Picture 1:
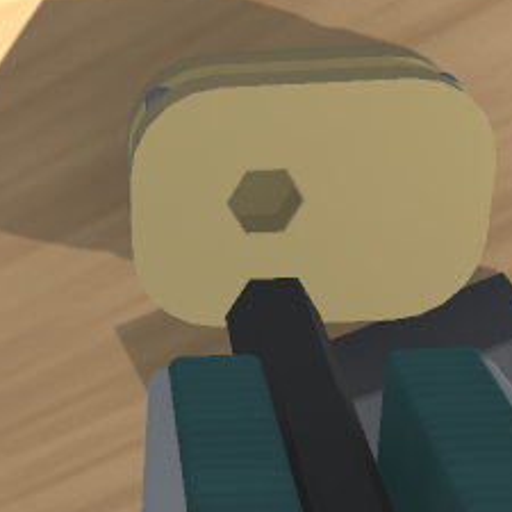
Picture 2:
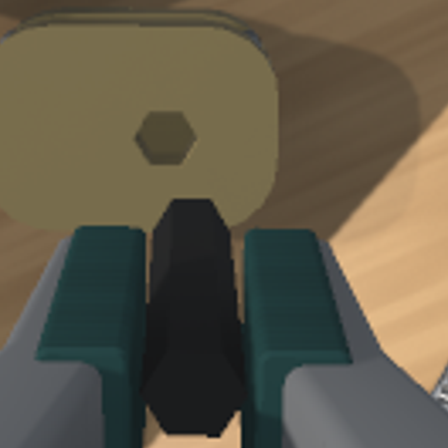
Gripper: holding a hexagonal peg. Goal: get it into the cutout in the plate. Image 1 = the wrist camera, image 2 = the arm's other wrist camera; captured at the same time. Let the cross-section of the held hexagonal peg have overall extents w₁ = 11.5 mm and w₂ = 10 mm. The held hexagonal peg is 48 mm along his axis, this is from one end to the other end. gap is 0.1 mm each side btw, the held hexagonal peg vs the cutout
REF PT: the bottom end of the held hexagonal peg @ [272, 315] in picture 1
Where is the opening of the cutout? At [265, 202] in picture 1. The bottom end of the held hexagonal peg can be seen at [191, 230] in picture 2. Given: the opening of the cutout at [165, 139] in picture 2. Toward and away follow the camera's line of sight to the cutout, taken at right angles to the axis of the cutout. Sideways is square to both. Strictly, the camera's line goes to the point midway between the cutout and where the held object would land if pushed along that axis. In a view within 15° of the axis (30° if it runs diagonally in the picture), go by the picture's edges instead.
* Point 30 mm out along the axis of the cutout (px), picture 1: [296, 283]
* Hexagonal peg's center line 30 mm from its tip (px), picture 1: [311, 450]
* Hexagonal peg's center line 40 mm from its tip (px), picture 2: [193, 357]
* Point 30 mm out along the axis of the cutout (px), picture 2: [160, 190]
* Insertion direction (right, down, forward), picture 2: [0.01, -0.23, 0.97]
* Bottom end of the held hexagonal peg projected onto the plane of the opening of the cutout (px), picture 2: [193, 148]
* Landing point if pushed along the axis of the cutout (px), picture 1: [232, 192]
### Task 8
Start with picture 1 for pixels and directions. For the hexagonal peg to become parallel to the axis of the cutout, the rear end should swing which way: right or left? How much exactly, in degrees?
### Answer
Right, 1 deg
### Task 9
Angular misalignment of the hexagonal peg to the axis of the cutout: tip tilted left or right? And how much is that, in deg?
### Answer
Right, 1 deg
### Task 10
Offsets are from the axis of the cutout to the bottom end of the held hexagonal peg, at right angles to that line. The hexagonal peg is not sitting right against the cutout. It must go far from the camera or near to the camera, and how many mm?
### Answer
Far from the camera, by 3.5 mm.
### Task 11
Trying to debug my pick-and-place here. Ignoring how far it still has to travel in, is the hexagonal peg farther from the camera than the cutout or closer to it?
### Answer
Closer
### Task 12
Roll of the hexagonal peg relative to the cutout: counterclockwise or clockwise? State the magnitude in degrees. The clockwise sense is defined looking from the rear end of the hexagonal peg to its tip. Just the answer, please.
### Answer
0 deg
